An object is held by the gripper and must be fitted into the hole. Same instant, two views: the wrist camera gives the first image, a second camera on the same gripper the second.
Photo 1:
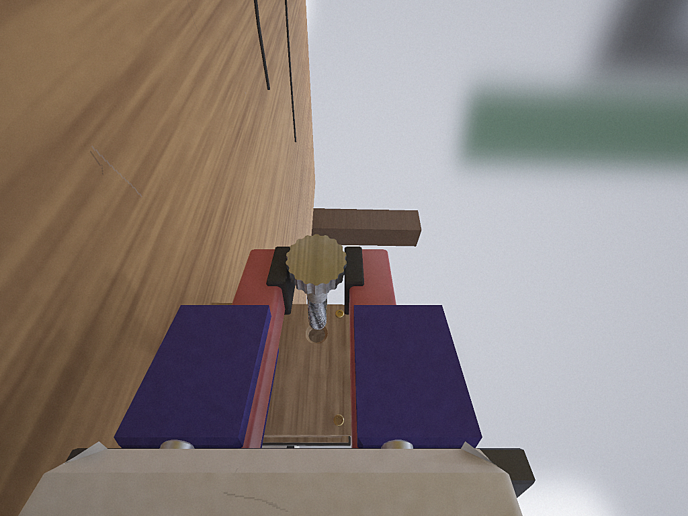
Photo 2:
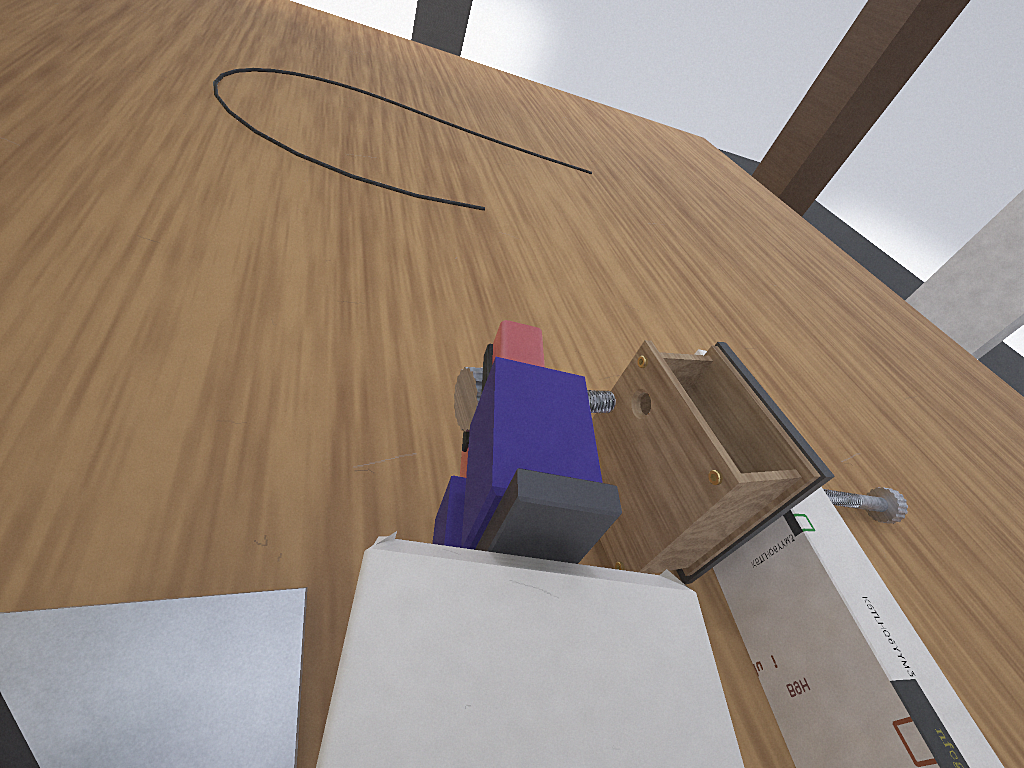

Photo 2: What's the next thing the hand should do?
Move the object 0.6 mm down in the image and 0.9 mm away from the camera. Then push it straight in.
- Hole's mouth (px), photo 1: (316, 333)
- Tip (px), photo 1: (317, 321)
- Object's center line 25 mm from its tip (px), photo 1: (317, 297)
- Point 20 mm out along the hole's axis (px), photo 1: (314, 316)
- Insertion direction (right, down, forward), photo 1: [-0.03, 0.56, 0.83]
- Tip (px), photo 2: (608, 402)
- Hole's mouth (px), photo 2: (641, 404)
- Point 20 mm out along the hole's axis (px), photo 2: (594, 403)
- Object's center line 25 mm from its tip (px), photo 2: (546, 400)
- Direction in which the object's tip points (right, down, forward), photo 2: [0.89, 0.03, 0.45]
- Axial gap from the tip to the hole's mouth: 14.6 mm
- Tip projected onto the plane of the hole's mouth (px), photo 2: (642, 402)
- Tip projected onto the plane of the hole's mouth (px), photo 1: (318, 333)
